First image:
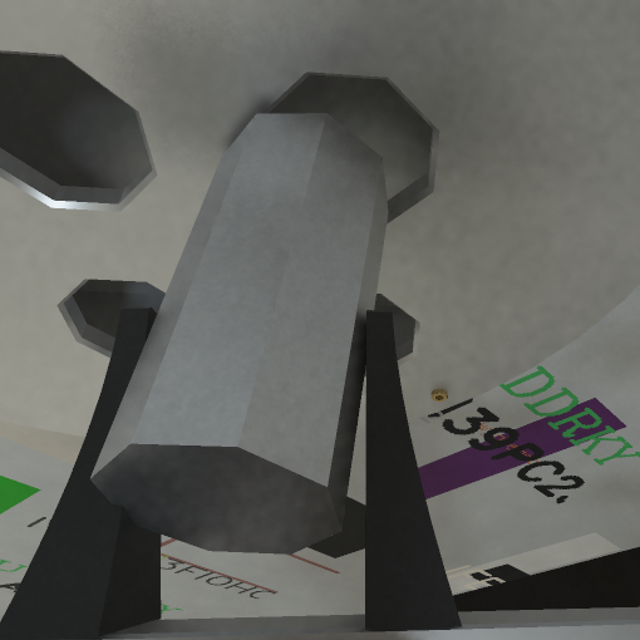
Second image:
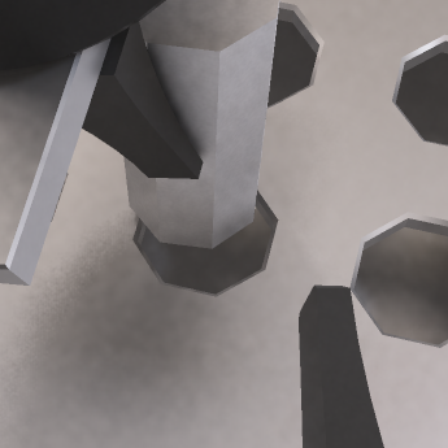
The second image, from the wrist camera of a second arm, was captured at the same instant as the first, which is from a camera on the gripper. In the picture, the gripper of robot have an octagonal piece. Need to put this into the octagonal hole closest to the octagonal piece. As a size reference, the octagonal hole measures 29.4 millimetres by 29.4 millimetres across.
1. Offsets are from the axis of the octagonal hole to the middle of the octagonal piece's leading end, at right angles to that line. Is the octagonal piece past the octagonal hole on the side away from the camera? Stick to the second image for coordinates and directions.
Yes
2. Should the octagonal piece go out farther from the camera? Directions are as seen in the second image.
No
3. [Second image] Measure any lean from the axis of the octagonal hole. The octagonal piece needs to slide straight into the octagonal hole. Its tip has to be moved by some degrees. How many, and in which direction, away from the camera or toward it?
3.1 degrees, away from the camera.
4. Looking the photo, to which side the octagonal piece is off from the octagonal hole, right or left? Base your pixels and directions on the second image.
Left
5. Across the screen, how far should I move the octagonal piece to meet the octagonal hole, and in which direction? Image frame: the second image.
2.0 mm to the right
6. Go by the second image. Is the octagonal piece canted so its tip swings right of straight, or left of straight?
Left
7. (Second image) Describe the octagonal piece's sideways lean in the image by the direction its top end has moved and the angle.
Right, 2.2°
